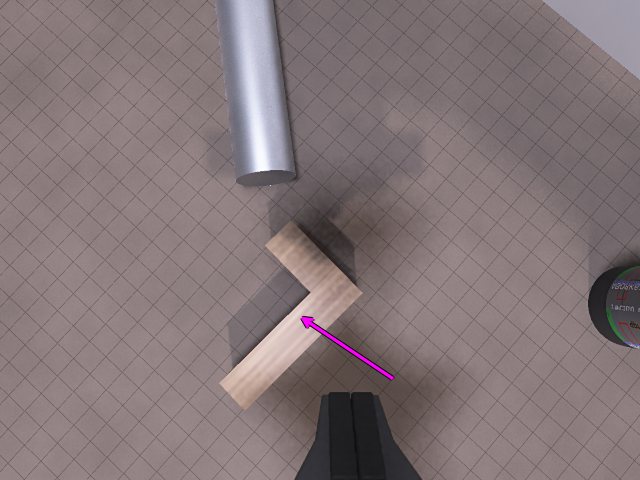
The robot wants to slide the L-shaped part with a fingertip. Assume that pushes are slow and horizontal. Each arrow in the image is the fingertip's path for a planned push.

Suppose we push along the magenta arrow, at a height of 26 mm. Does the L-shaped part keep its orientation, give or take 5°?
Yes.
